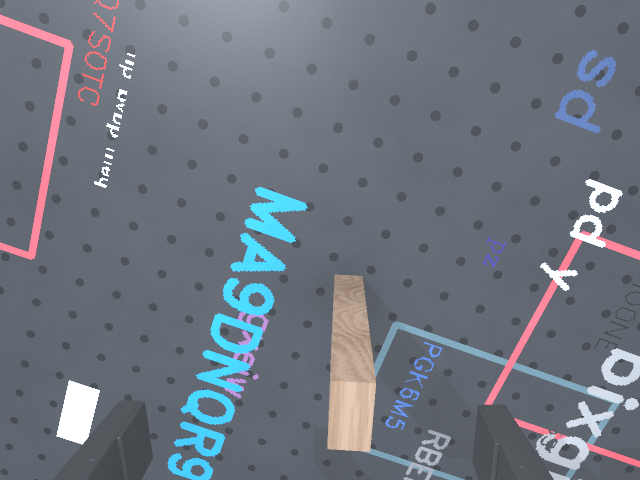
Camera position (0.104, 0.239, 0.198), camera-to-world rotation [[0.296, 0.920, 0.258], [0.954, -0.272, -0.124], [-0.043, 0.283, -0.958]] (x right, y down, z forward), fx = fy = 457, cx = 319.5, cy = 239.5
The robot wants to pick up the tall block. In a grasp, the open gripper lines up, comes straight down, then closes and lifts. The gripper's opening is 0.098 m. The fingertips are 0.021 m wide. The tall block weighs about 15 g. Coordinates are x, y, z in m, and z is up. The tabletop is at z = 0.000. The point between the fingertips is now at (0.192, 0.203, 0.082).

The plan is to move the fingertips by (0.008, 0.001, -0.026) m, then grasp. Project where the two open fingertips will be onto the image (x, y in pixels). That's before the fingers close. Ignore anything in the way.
(188, 398) and (460, 401)

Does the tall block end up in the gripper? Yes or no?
Yes
